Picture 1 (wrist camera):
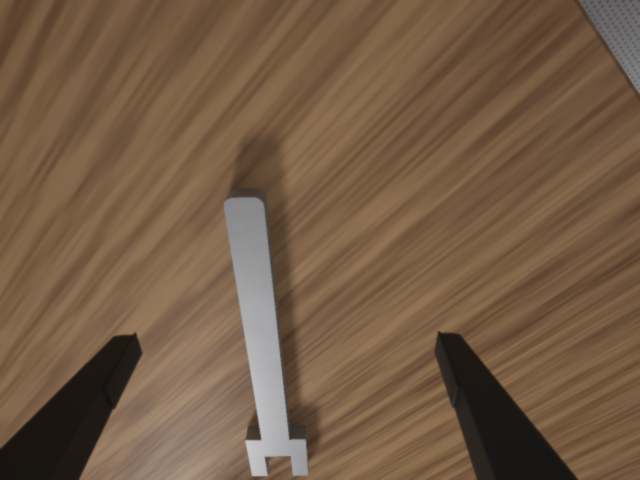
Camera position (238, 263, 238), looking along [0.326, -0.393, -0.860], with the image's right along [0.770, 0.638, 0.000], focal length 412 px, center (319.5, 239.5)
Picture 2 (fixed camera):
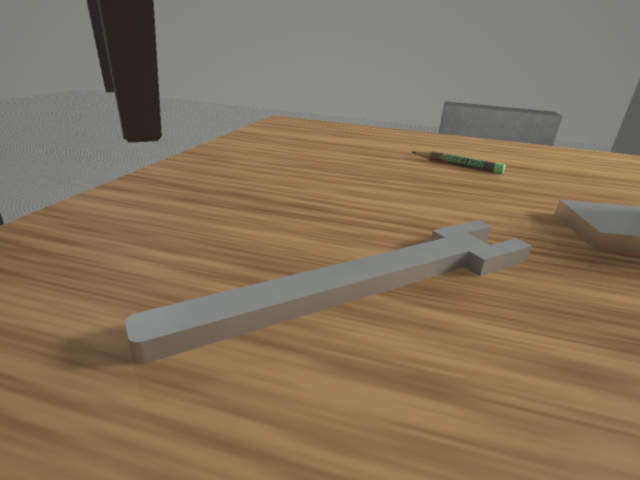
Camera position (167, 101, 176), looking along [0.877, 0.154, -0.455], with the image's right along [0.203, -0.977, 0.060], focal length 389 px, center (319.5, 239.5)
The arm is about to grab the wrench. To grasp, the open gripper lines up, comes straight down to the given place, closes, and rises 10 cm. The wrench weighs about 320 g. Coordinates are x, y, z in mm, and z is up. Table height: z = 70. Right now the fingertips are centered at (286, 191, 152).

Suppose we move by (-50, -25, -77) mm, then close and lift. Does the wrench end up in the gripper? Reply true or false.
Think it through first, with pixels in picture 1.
Open fingertips: (74, 192) and (271, 191)
Their height above the table: 5 mm
Way in: clear.
The fingers overlap it by 6 mm from their tips.
They only catch its edge, so the first finger pushes it aside.
Answer: false

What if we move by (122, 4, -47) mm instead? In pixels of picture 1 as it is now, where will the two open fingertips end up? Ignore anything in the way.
(413, 387) and (591, 386)

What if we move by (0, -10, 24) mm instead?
(84, 434) and (428, 433)

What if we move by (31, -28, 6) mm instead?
(180, 450) and (441, 449)

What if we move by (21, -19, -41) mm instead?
(203, 319) and (412, 318)

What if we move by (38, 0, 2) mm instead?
(248, 405) and (521, 403)

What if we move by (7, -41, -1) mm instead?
(102, 418) and (356, 417)

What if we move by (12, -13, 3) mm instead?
(153, 392) and (434, 391)
